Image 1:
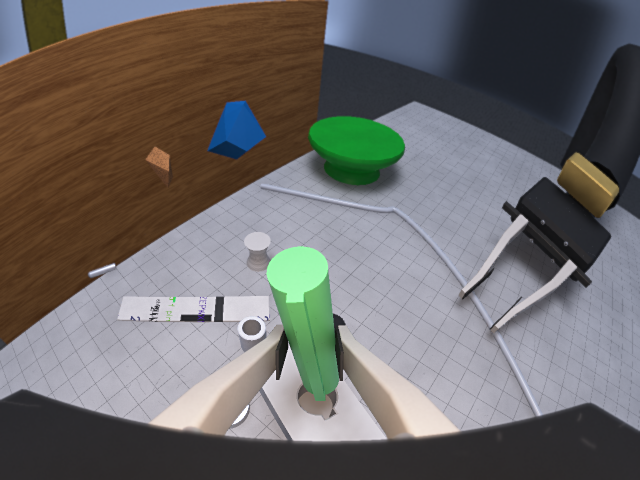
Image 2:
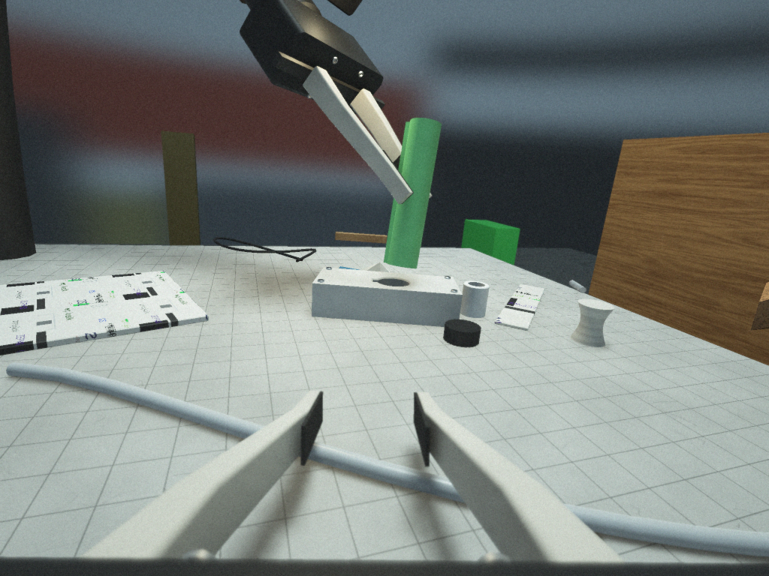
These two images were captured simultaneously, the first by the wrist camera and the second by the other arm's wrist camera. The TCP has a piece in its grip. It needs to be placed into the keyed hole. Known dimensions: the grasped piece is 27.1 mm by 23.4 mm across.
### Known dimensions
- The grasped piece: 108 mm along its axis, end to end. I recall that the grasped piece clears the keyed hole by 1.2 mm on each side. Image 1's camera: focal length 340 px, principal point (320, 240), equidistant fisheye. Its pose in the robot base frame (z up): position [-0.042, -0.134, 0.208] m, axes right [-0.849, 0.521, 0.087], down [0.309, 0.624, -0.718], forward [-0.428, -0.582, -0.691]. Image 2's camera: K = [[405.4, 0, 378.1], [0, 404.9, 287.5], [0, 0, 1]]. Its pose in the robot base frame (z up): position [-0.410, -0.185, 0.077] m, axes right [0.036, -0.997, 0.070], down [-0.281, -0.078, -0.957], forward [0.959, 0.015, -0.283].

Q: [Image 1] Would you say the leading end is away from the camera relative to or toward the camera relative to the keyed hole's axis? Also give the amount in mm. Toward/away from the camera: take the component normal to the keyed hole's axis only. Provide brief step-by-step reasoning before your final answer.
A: Image 1: leading end at (320, 378), keyed hole at (317, 396)
Image 2: leading end at (402, 266), keyed hole at (393, 281)
Let g be the gap along the axis, d the offset away from image 1's camera, and s the offset to the right in image 1
s ≈ -0.6 mm
In image 1 it looks 11.5 mm out along the axis: 0.35 g + 0.94 d = 11.5
In image 2 it looks 12.7 mm out along the axis: 0.96 g - 0.18 d - 0.2 s = 12.7
Solving: g = 14.4 mm, d = 6.9 mm
Answer: 6.9 mm away
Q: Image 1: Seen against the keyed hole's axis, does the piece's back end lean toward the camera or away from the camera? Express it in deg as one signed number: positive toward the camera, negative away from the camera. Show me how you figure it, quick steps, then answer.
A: Leading end at (320, 378)
50 mm back along its center line: (312, 341)
If it were straight, that would be at (329, 341)
The difference has a component of 3.8 px toward the camera
At about 1.69 px/mm, that's 3.8 / 1.69 = 2.2 mm
Its back end leans asin(2.2 / 50) = 3° that way, so its leading end points away from the camera
Answer: 3
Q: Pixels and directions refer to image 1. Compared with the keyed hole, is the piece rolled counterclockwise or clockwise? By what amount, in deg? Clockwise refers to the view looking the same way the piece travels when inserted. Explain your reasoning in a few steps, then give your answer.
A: Across its leading end, its midline runs from (302, 378) to (339, 377)
Matched to the keyed hole, that would run from (305, 387) to (336, 369)
So it's rolled about 32° clockwise
Answer: 32° clockwise
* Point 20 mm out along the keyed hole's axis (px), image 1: (320, 385)
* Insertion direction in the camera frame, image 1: [-0.09, 0.72, 0.69]
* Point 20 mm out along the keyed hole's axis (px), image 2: (395, 257)
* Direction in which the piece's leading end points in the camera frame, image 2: [-0.16, 0.98, 0.14]
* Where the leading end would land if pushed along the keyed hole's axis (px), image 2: (400, 283)
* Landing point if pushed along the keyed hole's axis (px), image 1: (318, 386)
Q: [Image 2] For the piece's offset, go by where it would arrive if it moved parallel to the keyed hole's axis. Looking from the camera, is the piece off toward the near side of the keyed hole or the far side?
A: Near side
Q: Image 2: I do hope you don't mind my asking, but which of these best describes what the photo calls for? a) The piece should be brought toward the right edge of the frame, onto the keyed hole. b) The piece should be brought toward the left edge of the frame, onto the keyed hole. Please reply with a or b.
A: b
